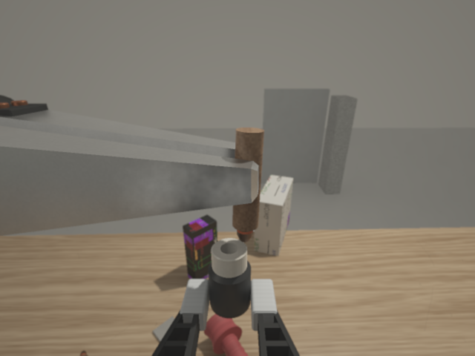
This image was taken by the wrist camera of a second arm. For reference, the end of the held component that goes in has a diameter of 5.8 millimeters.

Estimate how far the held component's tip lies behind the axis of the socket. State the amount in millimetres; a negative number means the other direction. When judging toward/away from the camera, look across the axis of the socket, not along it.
+3

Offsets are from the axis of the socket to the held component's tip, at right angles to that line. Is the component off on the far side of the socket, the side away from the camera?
Yes

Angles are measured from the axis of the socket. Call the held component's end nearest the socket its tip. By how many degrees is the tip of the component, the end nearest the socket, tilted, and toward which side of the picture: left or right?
2° to the left

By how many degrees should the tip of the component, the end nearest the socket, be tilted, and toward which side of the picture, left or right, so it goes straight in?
2° to the right

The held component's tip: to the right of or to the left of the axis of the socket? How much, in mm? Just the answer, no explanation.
right, 5 mm

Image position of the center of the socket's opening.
(229, 248)

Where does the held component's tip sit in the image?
(244, 239)

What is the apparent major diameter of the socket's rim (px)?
18 px

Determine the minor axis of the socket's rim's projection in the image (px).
11 px

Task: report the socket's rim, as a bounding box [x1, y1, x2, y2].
[220, 242, 238, 254]

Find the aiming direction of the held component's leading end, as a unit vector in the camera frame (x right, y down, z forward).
[-0.04, 0.93, 0.36]

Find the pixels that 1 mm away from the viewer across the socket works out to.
1.8

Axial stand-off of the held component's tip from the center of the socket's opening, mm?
1 mm

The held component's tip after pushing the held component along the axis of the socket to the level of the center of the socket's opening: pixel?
(244, 242)

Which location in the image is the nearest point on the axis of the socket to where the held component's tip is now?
(229, 245)
